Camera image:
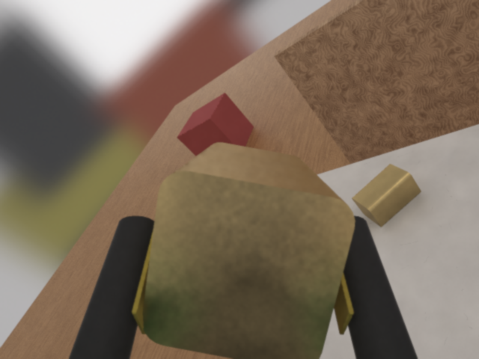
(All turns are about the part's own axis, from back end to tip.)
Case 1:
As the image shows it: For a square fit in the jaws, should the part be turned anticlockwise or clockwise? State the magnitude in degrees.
anticlockwise, 10.2°
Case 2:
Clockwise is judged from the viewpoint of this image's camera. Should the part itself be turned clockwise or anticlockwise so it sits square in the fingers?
anticlockwise
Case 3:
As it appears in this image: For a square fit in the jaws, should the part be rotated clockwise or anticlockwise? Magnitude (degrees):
anticlockwise, 10.2°
